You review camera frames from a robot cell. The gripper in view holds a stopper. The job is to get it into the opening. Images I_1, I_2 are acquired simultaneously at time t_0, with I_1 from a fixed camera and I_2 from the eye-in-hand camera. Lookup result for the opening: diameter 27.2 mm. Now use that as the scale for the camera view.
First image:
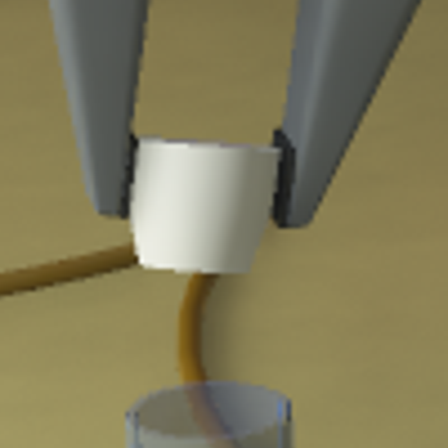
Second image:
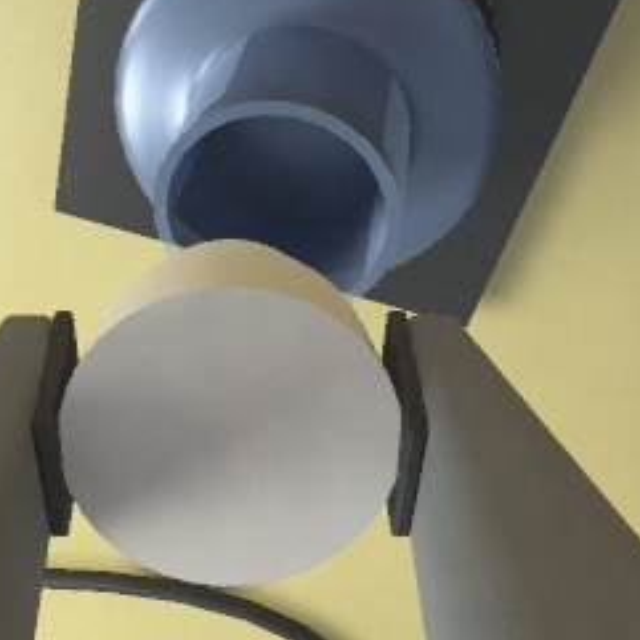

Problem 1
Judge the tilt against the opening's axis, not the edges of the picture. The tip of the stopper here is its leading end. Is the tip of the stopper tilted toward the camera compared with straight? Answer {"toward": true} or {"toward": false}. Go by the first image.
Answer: {"toward": true}
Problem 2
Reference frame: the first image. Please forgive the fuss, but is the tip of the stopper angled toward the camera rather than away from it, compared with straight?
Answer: Yes
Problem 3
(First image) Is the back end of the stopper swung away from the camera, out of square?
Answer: Yes
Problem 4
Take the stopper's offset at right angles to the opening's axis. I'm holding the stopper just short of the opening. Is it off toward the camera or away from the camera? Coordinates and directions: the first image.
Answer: It's off away from the camera.
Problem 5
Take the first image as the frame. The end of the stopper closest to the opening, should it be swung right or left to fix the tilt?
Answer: It should be swung right.
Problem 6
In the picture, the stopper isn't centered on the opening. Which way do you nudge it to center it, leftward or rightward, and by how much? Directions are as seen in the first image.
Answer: Rightward, 1.1 mm
